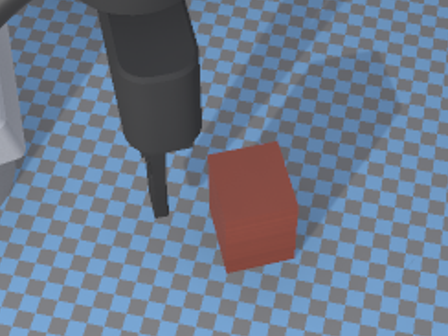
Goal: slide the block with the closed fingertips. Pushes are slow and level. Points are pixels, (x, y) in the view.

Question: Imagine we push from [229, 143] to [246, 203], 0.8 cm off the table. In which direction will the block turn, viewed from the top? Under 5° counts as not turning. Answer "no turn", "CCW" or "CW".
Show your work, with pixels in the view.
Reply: In the view, it goes mostly down.
The center of mass is at [251, 207]. Projected to the push's height, it's at [251, 224].
The push's line passes through the center of mass.
Pushing down, through the center of mass, slides it with almost no turn.
Answer: no turn
